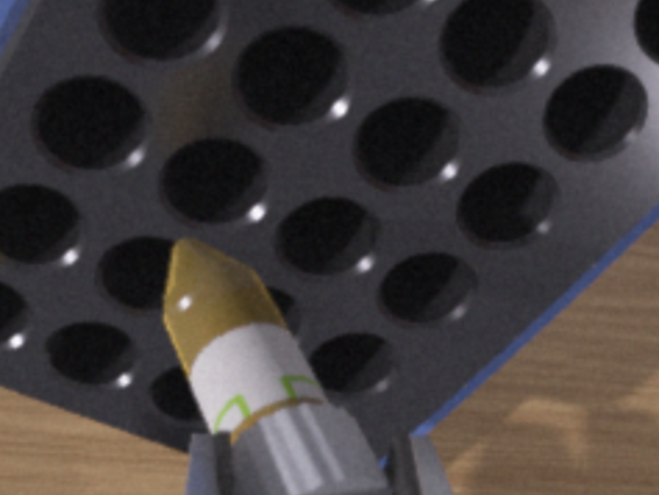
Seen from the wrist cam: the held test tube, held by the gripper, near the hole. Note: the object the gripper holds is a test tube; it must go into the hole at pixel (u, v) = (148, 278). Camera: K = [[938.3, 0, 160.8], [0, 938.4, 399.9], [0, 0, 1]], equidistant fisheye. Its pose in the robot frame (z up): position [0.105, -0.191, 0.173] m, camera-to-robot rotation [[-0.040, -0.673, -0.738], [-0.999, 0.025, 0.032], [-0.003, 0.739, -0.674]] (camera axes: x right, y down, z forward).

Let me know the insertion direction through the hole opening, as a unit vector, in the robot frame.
[0.00, 0.00, -1.00]
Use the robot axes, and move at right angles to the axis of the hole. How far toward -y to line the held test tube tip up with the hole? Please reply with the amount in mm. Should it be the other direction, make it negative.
-6.5
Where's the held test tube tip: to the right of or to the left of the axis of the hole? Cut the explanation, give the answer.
Right
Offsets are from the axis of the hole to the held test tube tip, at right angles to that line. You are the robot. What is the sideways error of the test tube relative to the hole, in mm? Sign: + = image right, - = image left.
+5.9 mm
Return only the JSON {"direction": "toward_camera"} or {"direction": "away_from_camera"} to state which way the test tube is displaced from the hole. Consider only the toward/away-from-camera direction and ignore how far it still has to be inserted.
{"direction": "toward_camera"}
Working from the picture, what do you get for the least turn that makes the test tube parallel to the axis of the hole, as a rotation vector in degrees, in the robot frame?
[-16, 0, 0]
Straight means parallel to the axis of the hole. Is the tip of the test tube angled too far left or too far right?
Too far left
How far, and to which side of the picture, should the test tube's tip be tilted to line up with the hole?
16° to the right
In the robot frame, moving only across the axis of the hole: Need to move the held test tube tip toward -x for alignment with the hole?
Yes
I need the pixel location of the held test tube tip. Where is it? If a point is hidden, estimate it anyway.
[185, 247]
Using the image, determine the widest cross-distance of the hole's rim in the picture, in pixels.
97
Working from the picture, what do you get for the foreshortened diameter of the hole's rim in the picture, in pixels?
73
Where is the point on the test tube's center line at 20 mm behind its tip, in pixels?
[229, 335]
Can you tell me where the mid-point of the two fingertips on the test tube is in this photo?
[303, 473]
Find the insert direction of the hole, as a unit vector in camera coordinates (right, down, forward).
[0.00, -0.74, 0.67]
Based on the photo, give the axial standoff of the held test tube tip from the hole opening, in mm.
11.9
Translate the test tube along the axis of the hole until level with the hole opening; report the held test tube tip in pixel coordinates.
[184, 201]
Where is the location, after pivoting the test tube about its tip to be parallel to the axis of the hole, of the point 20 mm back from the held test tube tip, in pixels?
[188, 339]
